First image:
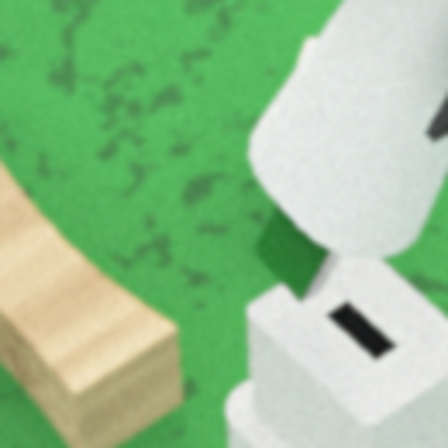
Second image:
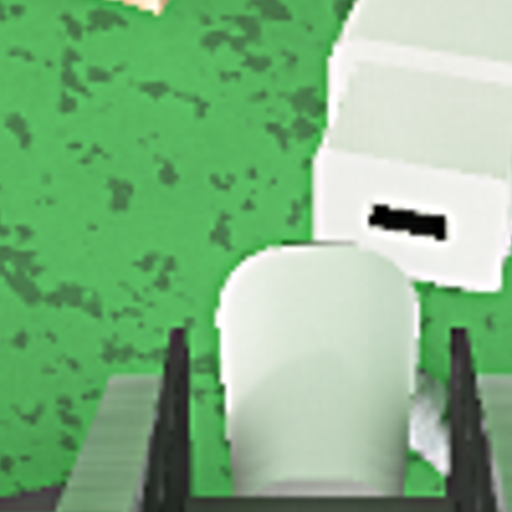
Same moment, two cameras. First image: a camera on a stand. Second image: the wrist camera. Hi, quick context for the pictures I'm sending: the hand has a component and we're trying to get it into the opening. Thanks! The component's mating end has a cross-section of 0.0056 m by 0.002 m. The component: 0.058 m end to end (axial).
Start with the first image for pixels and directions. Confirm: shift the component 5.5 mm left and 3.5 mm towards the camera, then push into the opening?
No. That move goes the wrong way. Tilt the component's back end 21° left, pivoting on its tip. Twist it 3° clockwise, as seen from its back end. Move the component 5.5 mm right and 3.5 mm towards the camera. Then guide it straight in.

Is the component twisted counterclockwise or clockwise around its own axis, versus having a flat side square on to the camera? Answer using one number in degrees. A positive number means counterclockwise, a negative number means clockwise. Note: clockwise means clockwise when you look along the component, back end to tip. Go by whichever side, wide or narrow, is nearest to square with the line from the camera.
-25
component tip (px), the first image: (285, 273)
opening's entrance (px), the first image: (361, 330)
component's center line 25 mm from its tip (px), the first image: (409, 52)
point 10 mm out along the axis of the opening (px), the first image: (360, 242)
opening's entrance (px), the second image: (408, 221)
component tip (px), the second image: (319, 251)
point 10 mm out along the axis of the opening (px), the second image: (378, 309)
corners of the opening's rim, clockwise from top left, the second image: (370, 202), (448, 216), (446, 241), (369, 226)
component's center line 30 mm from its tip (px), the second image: (319, 463)
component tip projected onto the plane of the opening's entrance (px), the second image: (328, 229)
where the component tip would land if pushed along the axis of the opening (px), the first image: (286, 296)

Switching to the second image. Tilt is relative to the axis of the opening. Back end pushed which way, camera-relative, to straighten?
Away from the camera.

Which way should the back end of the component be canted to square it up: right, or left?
It should be canted left.

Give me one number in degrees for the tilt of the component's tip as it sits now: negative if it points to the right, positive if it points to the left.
+10°
